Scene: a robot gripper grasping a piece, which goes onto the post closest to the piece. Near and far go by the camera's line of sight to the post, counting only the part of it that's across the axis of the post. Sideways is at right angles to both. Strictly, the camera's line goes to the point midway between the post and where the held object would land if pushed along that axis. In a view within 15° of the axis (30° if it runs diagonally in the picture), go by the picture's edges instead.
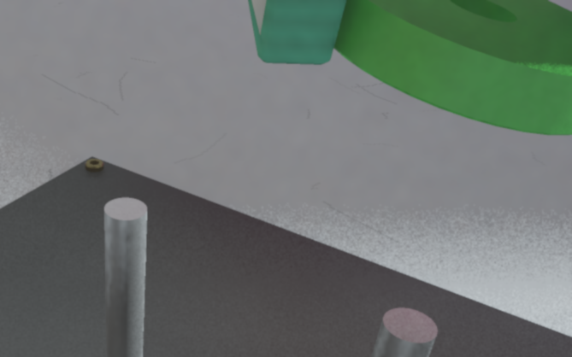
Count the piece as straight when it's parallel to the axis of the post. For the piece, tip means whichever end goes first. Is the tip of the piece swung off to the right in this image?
No.
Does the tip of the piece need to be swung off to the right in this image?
Yes.
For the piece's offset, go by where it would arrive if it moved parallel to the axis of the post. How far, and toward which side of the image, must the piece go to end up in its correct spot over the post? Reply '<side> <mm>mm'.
right 3.8mm
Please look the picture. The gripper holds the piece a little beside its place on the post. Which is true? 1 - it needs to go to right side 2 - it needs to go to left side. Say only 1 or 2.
1
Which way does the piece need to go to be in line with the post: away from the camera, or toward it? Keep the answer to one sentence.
It needs to go toward the camera.
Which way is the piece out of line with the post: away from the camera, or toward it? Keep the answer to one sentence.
It is out of line away from the camera.
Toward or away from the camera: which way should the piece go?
Toward the camera
